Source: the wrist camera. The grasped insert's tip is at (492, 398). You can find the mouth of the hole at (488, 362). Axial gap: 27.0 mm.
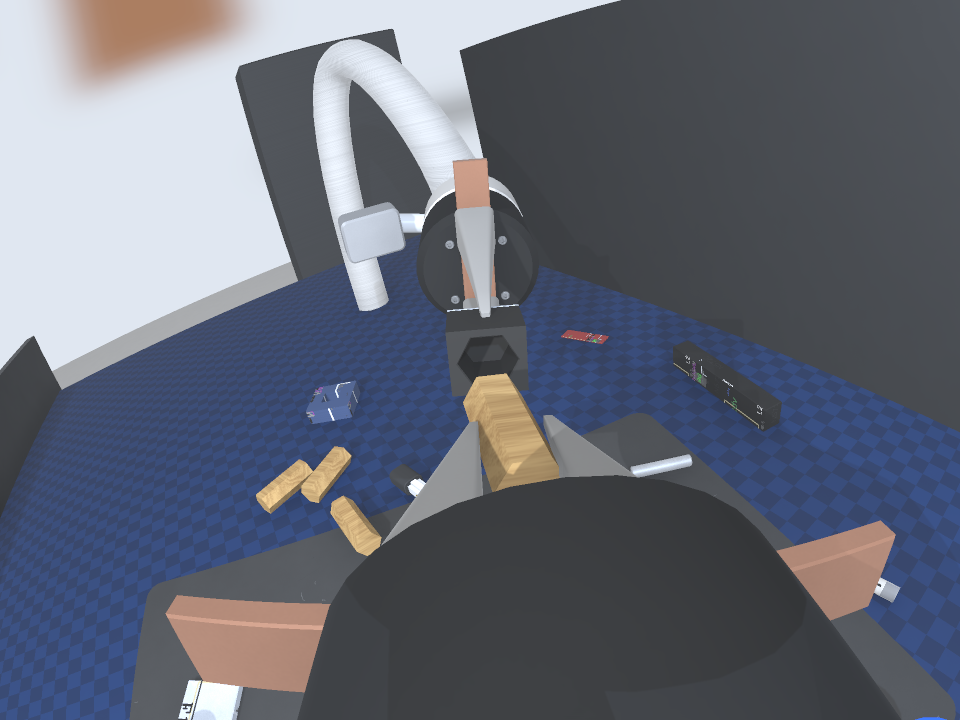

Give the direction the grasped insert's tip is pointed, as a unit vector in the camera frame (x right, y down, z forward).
[-0.17, -0.37, 0.91]

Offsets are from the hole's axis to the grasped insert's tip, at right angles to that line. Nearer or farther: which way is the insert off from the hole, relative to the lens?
Farther

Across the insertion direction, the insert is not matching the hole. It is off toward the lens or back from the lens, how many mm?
Back from the lens, 2.0 mm.

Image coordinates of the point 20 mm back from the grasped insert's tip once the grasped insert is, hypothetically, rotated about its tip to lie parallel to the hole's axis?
(496, 428)

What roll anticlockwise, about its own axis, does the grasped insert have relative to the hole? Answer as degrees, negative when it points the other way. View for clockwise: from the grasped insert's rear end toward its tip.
-2

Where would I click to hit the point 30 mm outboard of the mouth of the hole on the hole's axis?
(492, 397)

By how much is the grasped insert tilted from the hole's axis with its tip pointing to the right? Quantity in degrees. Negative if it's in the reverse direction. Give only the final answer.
-8

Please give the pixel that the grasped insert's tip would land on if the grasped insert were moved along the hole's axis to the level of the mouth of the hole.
(488, 366)

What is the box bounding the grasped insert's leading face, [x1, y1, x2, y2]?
[464, 373, 519, 422]

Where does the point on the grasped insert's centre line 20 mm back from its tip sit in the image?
(505, 427)
